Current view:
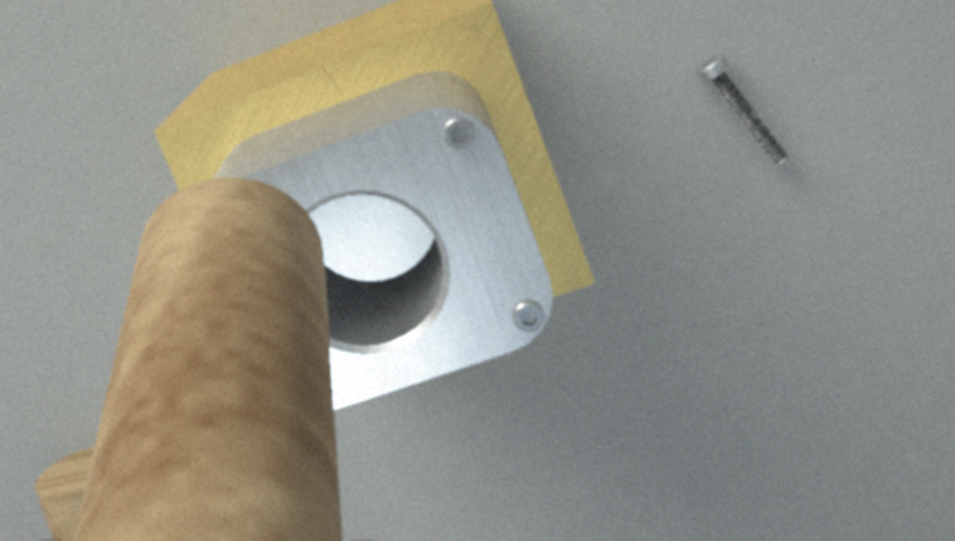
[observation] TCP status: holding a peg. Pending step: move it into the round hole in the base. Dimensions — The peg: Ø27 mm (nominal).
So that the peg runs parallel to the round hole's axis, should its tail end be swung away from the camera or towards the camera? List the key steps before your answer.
If it were straight, the peg would be seen about 21° from end-on
It's seen about 31° from end-on
Its tail end leans 31 - 21 = 10° away from the camera, so its tip points towards the camera
Final answer: towards

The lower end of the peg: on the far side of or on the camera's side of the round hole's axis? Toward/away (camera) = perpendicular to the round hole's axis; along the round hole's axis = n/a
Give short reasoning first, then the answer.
Tip at (231, 259), round hole at (362, 273)
Gap along the axis ≈ 28.7 mm
Pushed straight in, it lands at (256, 204)
Its miss has a component of 39.6 px towards the camera
Scale that way ≈ 5.57 px/mm
Offset = 39.6 / 5.57 = 7.1 mm
Final answer: camera's side

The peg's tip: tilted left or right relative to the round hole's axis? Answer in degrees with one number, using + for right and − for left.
-9

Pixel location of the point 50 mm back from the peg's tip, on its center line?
(212, 503)

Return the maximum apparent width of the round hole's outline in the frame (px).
160 px

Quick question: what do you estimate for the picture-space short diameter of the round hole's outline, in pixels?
150 px

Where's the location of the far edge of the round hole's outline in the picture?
(342, 345)

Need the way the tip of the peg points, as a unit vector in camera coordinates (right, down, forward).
[0.00, -0.42, 0.91]

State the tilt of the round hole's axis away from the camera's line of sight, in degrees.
20°

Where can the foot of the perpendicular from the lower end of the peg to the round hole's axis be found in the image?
(355, 340)
